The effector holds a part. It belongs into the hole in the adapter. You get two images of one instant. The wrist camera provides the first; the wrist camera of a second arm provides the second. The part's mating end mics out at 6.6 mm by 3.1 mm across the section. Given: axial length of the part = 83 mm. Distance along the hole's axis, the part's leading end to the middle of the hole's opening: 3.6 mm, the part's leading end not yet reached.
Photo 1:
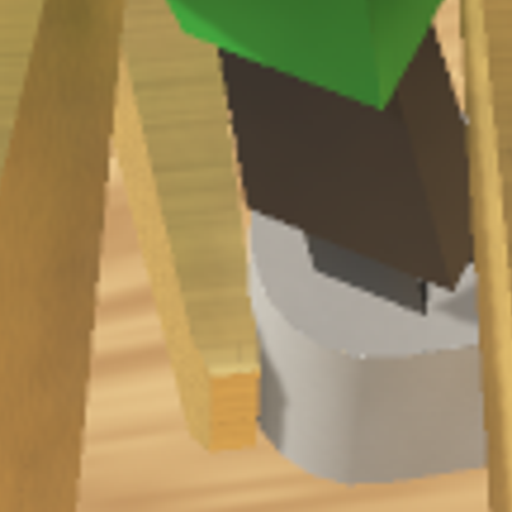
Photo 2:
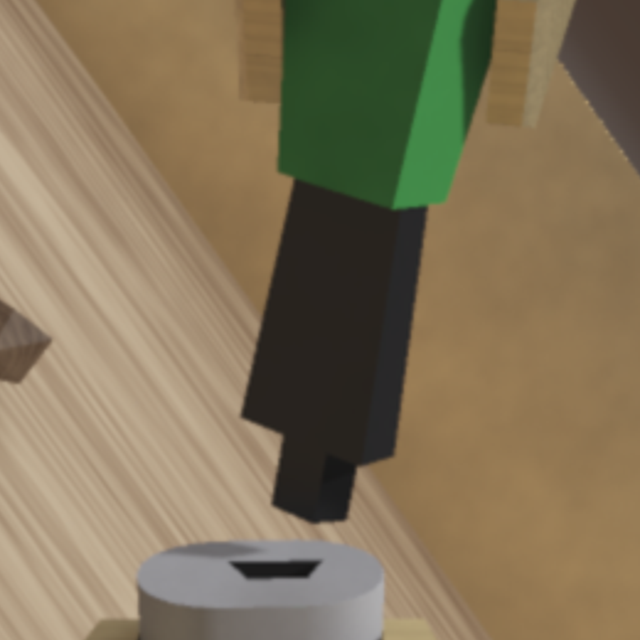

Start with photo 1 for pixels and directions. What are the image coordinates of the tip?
(383, 270)
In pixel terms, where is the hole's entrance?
(408, 241)
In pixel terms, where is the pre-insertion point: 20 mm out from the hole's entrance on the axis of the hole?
(434, 43)
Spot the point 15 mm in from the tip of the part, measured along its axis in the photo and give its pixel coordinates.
(348, 126)
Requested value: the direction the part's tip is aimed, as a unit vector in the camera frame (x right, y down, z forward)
[0.13, 0.55, 0.83]
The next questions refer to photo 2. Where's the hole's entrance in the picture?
(276, 569)
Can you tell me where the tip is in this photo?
(302, 511)
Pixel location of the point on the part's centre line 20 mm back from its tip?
(347, 265)
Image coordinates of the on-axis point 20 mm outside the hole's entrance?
(273, 318)
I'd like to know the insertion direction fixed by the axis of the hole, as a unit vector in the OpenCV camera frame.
[0.00, 0.90, 0.44]
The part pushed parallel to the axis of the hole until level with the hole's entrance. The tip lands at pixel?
(303, 553)
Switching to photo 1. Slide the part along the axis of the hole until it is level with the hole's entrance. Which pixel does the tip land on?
(379, 302)
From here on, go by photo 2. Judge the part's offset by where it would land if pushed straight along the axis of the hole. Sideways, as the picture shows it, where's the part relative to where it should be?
Too far right
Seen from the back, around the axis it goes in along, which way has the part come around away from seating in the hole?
Clockwise
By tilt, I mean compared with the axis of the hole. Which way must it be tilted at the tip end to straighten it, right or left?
right
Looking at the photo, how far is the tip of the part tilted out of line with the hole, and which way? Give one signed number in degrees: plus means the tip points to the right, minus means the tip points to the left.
-10°
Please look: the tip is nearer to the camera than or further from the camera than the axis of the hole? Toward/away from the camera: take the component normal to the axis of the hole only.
further
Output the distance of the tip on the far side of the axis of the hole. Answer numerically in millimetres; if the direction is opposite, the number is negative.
3.5
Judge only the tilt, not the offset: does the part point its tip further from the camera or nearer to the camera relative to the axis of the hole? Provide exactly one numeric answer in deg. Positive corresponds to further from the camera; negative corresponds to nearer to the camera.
1
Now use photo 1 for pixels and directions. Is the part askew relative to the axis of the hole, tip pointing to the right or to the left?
right
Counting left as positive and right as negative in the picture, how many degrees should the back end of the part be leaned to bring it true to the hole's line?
-10°
